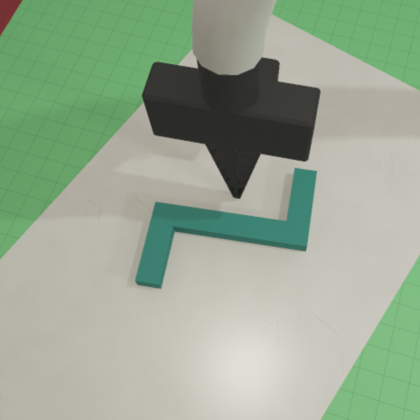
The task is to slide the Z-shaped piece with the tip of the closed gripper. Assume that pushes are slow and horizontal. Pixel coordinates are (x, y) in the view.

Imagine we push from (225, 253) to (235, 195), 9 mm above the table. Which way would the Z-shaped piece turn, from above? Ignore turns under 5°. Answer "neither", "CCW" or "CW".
neither
